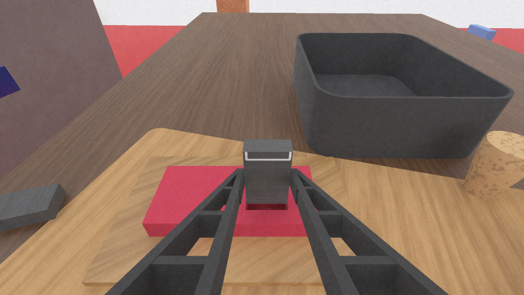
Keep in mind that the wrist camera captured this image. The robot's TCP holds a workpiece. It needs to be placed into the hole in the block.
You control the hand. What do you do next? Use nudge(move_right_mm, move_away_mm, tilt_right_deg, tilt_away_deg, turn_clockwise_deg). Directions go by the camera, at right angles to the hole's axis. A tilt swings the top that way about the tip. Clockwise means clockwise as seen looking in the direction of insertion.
nudge(0.0, 0.0, 0, 0, 0)
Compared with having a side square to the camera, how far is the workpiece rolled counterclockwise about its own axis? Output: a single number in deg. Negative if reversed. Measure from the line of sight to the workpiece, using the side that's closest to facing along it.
1.8
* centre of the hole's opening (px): (266, 202)
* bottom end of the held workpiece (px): (266, 196)
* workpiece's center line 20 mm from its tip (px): (267, 171)
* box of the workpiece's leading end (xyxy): [246, 190, 287, 203]
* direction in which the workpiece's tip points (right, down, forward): [0.00, 0.78, 0.63]
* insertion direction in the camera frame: [0.00, 0.78, 0.63]
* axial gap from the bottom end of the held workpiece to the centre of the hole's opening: 4.9 mm
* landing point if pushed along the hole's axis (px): (266, 202)
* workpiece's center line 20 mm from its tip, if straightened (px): (267, 171)
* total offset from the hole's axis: 0.0 mm
